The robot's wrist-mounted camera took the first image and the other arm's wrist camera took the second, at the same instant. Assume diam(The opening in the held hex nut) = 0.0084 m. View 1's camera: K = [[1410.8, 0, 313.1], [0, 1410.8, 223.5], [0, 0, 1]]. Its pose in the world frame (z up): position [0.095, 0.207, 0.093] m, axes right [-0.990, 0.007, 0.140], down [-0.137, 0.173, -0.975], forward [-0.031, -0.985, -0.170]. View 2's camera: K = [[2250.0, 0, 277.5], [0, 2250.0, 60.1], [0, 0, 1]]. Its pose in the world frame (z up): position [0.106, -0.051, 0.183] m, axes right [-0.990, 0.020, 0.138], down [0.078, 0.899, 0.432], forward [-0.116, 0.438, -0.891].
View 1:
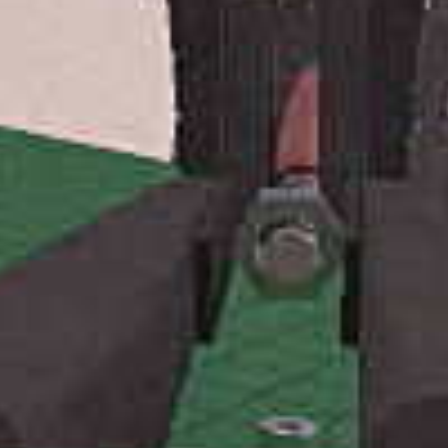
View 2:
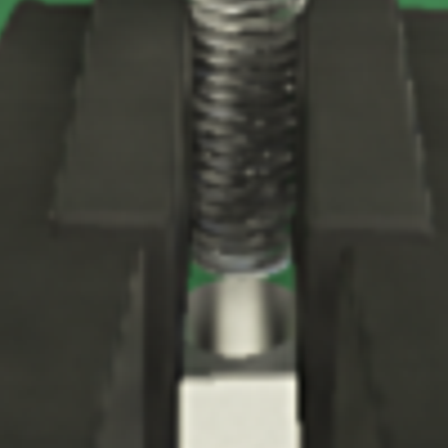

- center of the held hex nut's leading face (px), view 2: [238, 315]
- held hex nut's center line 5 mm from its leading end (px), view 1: [289, 246]
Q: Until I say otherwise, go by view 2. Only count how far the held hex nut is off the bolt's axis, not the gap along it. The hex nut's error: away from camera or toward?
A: Toward the camera.
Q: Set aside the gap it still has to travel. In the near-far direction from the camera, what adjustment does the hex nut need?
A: Move it farther from the camera.
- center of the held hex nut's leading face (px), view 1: [289, 236]
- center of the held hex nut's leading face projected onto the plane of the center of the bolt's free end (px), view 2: [239, 282]
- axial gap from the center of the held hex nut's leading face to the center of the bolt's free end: 3 mm
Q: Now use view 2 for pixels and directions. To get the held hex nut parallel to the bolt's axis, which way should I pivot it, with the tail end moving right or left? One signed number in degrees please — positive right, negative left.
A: -3
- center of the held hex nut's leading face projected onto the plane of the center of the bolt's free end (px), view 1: [290, 230]
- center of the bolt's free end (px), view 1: [291, 258]
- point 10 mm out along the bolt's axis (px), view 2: [238, 361]
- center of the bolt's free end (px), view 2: [240, 244]
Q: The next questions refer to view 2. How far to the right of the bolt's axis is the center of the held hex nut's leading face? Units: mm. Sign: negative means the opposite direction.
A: 0
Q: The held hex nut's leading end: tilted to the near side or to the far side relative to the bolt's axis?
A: far side
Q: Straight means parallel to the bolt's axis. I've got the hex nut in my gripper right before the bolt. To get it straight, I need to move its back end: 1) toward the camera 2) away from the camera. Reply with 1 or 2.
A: 2
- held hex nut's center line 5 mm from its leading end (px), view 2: [241, 376]
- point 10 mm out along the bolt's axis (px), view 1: [287, 283]
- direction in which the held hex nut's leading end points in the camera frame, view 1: [-0.01, -0.25, 0.97]
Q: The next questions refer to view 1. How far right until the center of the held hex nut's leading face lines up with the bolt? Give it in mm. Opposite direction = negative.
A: 1
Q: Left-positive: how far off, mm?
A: 1 mm
